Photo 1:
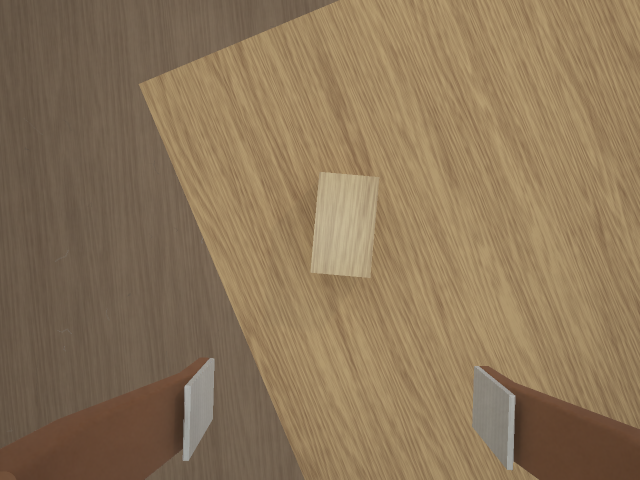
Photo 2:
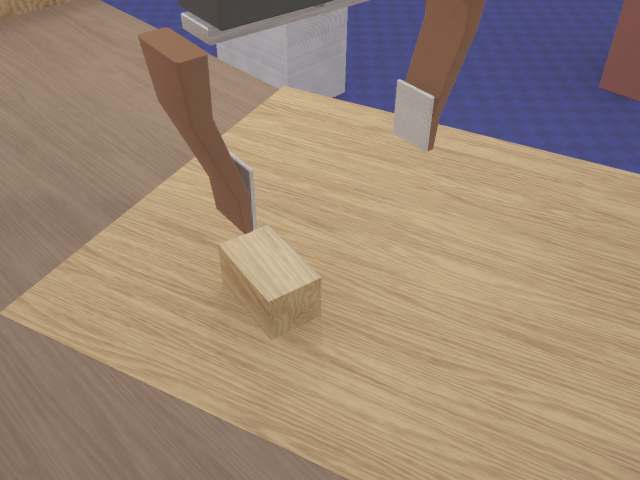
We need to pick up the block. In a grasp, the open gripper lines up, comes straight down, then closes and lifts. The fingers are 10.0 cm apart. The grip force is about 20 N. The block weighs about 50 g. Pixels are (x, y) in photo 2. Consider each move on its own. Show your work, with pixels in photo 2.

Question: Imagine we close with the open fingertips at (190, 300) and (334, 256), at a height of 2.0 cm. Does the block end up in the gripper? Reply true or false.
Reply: Way in: clear.
The fingers overlap it by 1.4 cm from their tips.
Width at the pads: 4.0 cm
Once gripped, the pads press on it head-on.
Weight: about 50 g
Center of mass: (269, 280), 0.1 cm horizontally from the middle of where it's gripped
The pads can hold that.
Answer: true

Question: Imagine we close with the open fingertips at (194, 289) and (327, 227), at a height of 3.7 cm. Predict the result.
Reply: Way in: clear.
Between the pads: nothing. They close 0.3 cm short of it.
Answer: The fingers miss it, and close on air.
